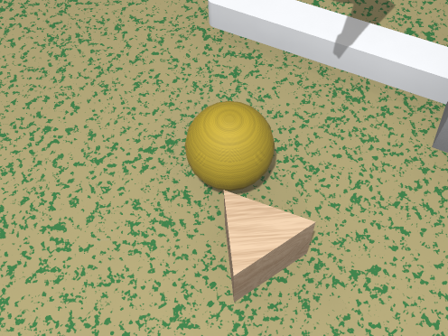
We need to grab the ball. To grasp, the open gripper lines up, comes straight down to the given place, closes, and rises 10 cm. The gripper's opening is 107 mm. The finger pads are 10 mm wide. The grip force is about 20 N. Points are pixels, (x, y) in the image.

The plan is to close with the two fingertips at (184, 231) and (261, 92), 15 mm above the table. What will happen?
It's held firmly, and lifts cleanly.
